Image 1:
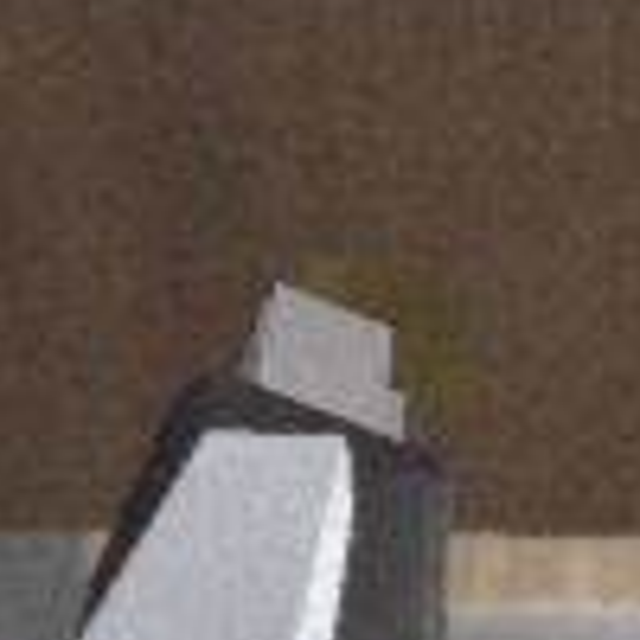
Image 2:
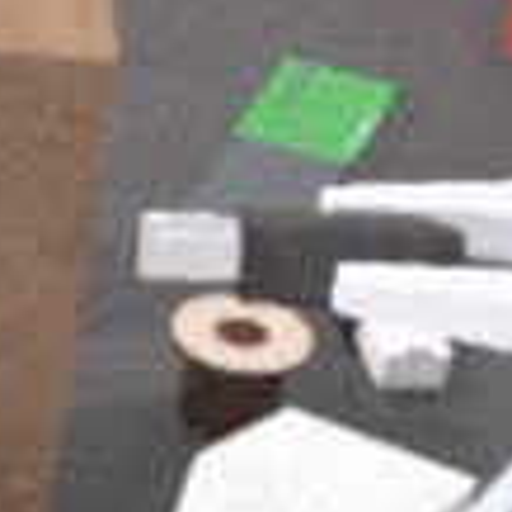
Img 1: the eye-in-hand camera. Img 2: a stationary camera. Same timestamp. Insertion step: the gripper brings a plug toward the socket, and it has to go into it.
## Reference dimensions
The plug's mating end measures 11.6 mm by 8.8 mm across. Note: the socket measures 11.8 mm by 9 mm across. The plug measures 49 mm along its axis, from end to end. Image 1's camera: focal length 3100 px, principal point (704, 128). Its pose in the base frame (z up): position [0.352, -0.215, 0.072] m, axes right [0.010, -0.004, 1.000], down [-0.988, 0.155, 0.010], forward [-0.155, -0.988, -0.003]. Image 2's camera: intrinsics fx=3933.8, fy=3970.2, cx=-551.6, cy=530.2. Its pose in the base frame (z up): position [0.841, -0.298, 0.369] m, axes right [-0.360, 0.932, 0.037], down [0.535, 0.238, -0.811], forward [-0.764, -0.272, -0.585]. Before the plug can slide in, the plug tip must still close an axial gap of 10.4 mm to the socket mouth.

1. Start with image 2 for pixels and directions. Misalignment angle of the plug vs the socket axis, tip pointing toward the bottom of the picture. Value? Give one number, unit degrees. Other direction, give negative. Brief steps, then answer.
Tip at (139, 250)
30 mm back along its center line: (336, 260)
If it were straight, that would be at (333, 264)
The difference has a component of 4.9 px toward the top of the picture
At about 6.55 px/mm, that's 4.9 / 6.55 = 0.7 mm
Its back end leans asin(0.7 / 30) = 1° that way, so its tip points toward the bottom of the picture
=> 1

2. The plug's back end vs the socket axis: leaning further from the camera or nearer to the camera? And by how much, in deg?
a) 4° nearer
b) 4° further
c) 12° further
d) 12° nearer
a

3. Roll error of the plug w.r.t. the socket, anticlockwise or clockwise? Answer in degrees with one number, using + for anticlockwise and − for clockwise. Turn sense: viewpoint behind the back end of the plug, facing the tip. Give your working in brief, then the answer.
Across its tip, its midline runs from (137, 279) to (141, 222)
Matched to the socket, that would run from (137, 274) to (141, 226)
So it's rolled about 25° clockwise
=> -25

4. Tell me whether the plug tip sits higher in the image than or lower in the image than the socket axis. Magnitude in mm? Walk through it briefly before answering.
Tip at (139, 250), socket at (73, 218)
Gap along the axis ≈ 10.4 mm
Pushed straight in, it lands at (72, 245)
Its miss has a component of 27.0 px toward the bottom of the picture
Scale that way ≈ 6.51 px/mm
Offset = 27.0 / 6.51 = 4.1 mm
=> Lower, 4.1 mm

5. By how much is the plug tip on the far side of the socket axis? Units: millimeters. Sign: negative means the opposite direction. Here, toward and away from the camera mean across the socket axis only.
-1.2

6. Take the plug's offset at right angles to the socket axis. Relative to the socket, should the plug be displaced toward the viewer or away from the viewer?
Away from the viewer
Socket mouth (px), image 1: (369, 349)
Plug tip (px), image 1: (290, 394)
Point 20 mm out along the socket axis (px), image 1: (328, 545)
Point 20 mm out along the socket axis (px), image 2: (202, 228)
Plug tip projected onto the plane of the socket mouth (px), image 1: (314, 299)
